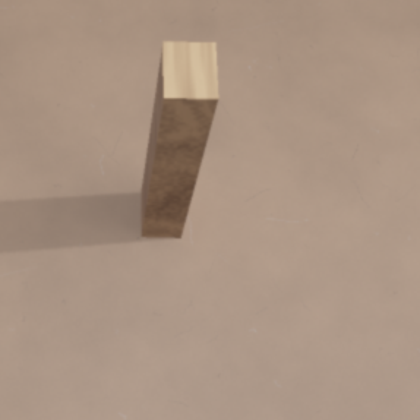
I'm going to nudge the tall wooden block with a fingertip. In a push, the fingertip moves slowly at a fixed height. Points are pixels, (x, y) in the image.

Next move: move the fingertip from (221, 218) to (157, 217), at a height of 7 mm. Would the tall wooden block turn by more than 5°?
Yes
